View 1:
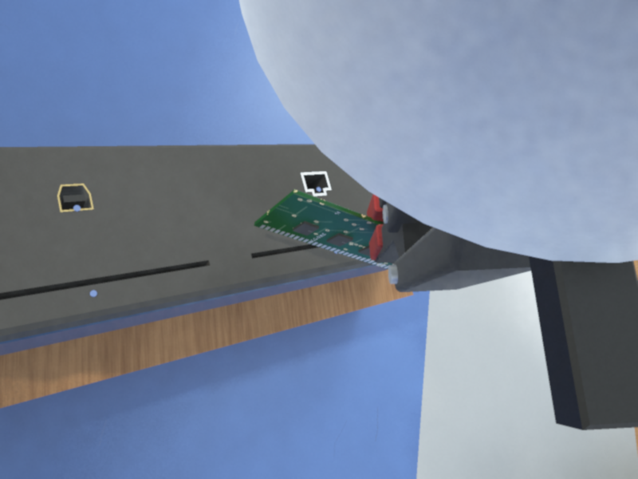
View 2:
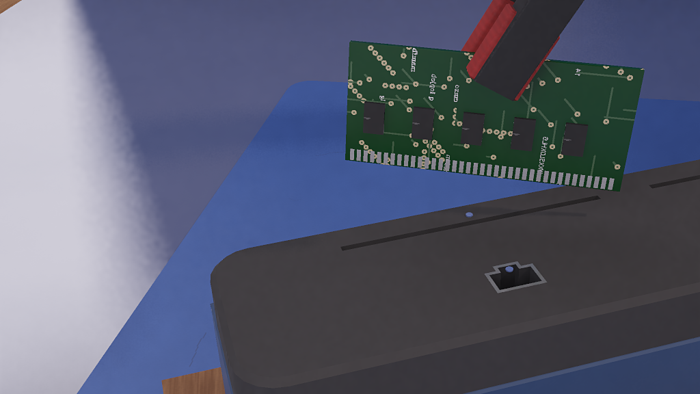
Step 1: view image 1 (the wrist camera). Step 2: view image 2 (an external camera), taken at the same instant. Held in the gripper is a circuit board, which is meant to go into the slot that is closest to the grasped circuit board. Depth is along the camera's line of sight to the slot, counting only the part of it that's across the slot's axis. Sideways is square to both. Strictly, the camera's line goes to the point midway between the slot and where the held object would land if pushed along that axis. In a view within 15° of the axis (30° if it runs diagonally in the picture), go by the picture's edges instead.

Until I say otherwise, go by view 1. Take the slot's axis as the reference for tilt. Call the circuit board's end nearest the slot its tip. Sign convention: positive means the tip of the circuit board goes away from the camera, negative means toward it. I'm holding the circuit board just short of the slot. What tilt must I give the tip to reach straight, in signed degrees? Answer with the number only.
-6

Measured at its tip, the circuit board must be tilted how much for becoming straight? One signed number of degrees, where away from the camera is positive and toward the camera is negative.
-6°

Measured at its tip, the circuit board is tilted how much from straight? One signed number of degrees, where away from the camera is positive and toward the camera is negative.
+6°

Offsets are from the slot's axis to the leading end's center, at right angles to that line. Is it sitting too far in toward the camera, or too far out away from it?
Too far in toward the camera

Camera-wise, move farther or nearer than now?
Farther

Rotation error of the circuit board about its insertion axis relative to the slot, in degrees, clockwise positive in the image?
+26

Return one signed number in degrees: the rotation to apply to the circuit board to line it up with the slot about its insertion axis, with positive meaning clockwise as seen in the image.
-26

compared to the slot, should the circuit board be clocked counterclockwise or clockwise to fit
counterclockwise

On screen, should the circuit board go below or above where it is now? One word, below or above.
above

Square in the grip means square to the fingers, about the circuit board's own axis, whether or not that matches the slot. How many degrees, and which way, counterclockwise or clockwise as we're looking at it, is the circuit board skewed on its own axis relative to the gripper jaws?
13 degrees clockwise

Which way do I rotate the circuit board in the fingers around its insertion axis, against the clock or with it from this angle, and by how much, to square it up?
Against the clock, 13°
